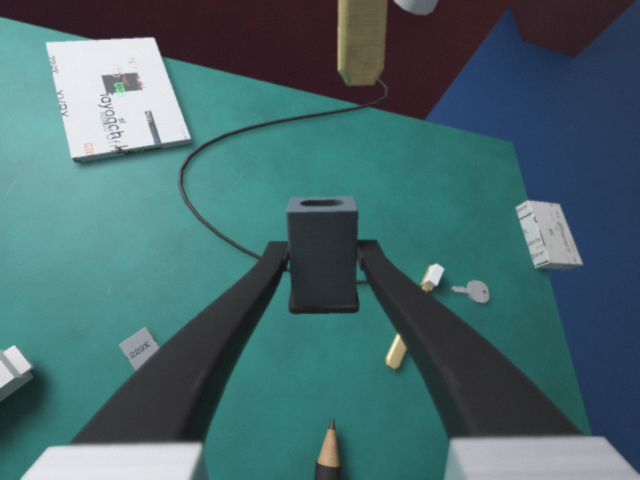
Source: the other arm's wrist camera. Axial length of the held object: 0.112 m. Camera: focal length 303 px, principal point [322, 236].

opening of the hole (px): [322, 203]
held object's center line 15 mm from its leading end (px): [362, 26]
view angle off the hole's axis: 73°
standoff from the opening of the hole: 35.9 mm
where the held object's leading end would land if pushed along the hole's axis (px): [357, 198]
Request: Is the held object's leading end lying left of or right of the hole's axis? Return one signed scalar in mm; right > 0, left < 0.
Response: +12.0
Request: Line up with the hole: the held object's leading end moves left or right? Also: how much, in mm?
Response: left, 12.0 mm
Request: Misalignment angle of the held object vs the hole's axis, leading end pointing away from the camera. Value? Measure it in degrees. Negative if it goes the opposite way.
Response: 0
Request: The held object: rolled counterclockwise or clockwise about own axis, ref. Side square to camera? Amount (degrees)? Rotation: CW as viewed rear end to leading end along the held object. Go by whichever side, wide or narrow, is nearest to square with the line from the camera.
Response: counterclockwise, 7°
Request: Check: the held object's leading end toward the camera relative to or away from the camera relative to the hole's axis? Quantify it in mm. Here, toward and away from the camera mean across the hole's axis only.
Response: away, 5.7 mm
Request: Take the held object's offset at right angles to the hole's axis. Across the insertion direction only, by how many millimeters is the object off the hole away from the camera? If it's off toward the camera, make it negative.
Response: +5.7 mm
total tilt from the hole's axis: 0°
